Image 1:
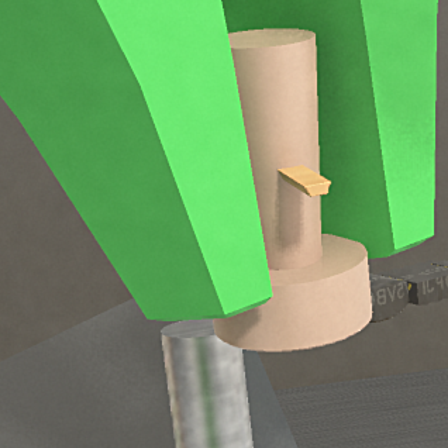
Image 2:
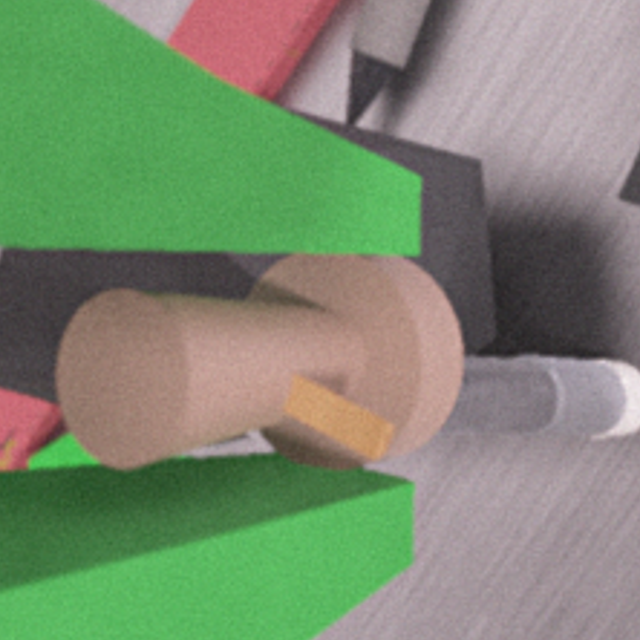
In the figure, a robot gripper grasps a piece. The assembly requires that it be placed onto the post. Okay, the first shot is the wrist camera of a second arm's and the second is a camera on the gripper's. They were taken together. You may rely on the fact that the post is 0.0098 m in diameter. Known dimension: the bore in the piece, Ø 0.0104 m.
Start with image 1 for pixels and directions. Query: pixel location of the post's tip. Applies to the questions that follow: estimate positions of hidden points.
(200, 327)
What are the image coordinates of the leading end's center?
(293, 322)
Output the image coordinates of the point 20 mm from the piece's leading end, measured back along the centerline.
(276, 164)
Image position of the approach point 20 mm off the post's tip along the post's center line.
(181, 171)
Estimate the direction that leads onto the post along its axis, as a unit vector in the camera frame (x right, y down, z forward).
[0.05, 0.96, 0.26]
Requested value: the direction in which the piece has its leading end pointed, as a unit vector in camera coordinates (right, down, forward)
[0.04, 0.93, 0.37]
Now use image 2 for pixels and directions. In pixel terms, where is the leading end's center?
(369, 353)
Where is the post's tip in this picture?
(264, 390)
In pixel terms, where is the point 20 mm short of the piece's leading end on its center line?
(245, 365)
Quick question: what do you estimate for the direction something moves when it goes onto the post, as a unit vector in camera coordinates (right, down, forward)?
[0.62, 0.18, 0.76]
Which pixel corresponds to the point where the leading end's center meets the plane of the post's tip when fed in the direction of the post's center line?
(378, 354)
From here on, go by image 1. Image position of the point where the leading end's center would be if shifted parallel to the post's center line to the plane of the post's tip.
(295, 333)
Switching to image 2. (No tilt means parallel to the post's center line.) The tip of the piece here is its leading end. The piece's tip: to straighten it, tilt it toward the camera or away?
Toward, by 5°.
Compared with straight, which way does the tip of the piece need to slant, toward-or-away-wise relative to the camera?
Toward the camera
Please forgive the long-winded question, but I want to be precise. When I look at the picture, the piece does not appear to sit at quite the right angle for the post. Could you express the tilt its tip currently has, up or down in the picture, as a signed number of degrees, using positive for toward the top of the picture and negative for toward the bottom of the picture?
+5°
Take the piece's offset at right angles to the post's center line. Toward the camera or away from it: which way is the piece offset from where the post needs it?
Toward
